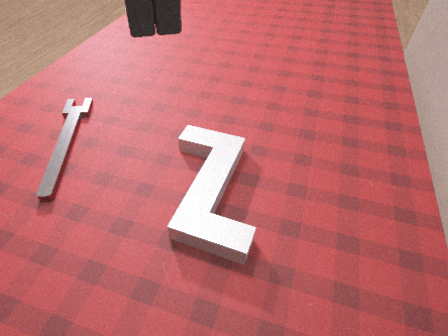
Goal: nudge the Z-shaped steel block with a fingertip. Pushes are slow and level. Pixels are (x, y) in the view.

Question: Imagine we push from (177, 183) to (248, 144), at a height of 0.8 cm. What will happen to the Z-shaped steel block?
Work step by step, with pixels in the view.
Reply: In the view, it goes mostly right.
The center of mass is at (211, 182).
The push's line passes above the center of mass.
Pushing right, above the center of mass, turns it clockwise.
Answer: It slides, and turns clockwise by about 25° (seen from above).
